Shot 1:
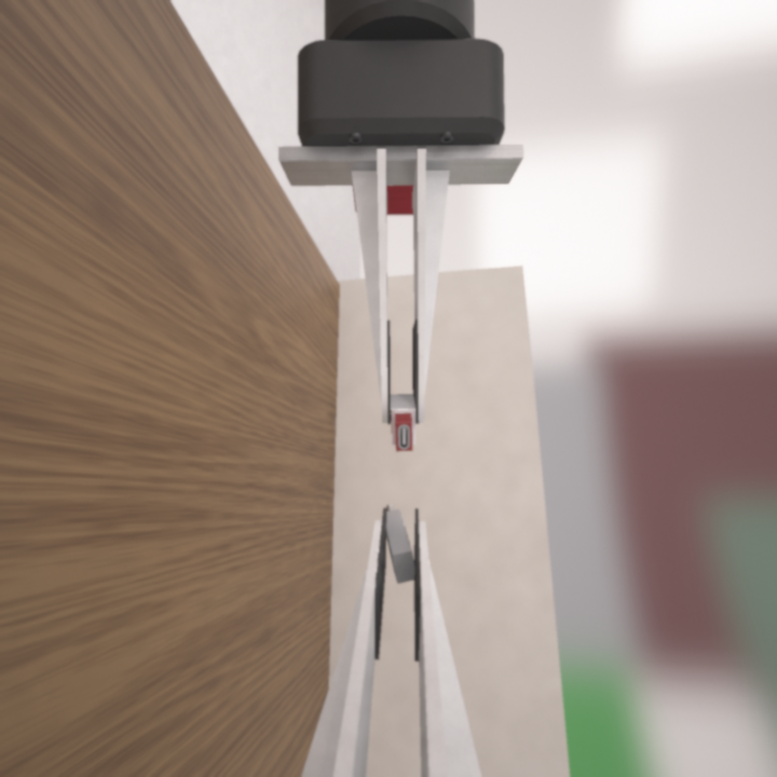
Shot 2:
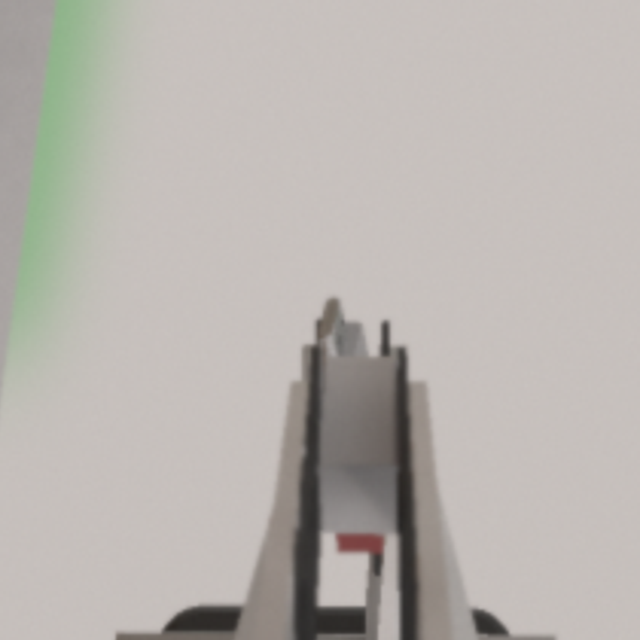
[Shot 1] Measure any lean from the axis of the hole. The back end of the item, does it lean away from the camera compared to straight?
No
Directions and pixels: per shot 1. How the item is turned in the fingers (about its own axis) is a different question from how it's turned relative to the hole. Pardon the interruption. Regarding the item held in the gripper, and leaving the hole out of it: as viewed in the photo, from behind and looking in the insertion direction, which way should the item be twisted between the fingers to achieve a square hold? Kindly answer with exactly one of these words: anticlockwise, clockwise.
clockwise
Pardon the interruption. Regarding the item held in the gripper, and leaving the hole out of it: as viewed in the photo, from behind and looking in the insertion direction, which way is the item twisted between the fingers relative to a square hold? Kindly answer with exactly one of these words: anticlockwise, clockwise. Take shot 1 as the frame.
anticlockwise
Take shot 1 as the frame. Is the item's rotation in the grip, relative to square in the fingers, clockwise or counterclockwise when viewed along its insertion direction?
Counterclockwise
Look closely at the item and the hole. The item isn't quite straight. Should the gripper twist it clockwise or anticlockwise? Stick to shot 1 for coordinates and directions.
clockwise
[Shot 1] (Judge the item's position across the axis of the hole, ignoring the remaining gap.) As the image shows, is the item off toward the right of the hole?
No
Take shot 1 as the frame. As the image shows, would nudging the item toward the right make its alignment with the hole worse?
No
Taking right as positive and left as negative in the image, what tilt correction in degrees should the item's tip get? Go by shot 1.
7.7°
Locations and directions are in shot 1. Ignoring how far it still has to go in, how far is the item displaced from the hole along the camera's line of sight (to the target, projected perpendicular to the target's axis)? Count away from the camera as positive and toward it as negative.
+31.9 mm
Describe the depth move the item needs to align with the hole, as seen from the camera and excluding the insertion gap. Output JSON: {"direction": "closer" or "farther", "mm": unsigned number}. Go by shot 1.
{"direction": "closer", "mm": 31.9}
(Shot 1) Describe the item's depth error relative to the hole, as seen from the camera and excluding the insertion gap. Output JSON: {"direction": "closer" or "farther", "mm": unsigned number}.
{"direction": "farther", "mm": 31.9}
